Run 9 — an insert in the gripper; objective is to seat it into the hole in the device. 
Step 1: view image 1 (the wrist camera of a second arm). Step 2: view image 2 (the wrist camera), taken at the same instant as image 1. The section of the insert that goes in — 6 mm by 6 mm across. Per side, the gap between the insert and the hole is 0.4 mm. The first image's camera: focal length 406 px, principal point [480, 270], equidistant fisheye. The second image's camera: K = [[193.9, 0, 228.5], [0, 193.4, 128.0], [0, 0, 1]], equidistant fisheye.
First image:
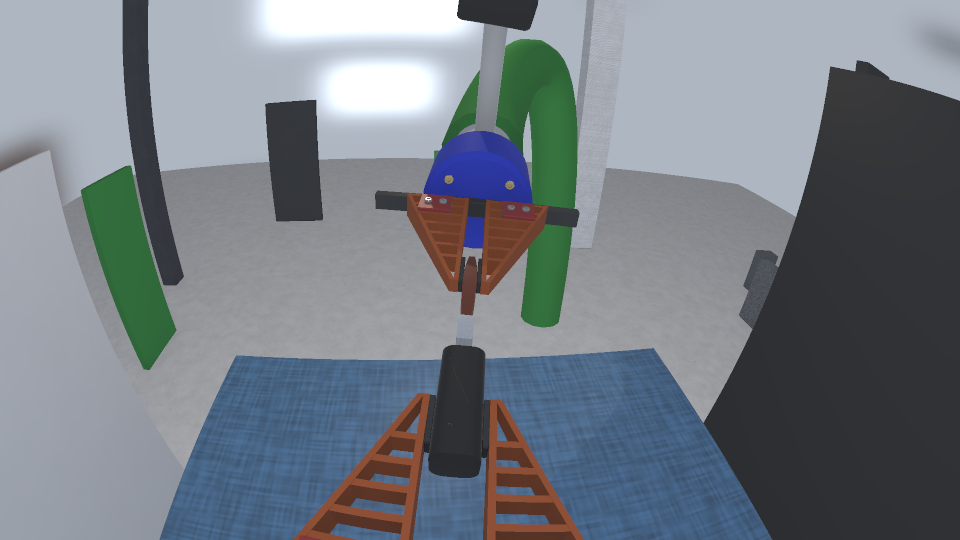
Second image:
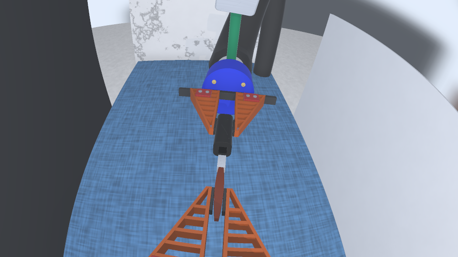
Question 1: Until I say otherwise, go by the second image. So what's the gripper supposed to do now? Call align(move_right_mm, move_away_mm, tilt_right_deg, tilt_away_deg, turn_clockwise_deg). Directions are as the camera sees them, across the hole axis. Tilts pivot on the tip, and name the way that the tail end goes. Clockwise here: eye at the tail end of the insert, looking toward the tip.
align(0.0, 0.0, 0, 0, 0)
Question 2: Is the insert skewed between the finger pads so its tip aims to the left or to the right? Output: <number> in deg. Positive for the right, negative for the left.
0
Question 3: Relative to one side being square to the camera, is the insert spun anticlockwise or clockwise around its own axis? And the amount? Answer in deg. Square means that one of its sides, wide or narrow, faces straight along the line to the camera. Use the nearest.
Can't tell exactly from this view: somewhere between 33° clockwise and 10° anticlockwise. I'd look again from closer, or from another side.
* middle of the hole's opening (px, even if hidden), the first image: [462, 361]
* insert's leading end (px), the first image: [463, 343]
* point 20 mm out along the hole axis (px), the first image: [465, 322]
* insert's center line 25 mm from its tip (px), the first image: [468, 299]
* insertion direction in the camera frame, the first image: [-0.04, 0.59, -0.80]
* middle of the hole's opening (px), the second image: [222, 150]
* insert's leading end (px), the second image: [222, 157]
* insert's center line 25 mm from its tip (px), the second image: [219, 183]
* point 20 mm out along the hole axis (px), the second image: [221, 168]
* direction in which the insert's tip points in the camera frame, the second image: [0.04, -0.60, 0.80]
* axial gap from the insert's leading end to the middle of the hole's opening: 8.5 mm
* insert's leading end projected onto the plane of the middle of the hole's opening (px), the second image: [222, 150]
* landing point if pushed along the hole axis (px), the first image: [462, 361]
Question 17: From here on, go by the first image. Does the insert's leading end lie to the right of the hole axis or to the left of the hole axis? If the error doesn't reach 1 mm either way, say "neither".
neither
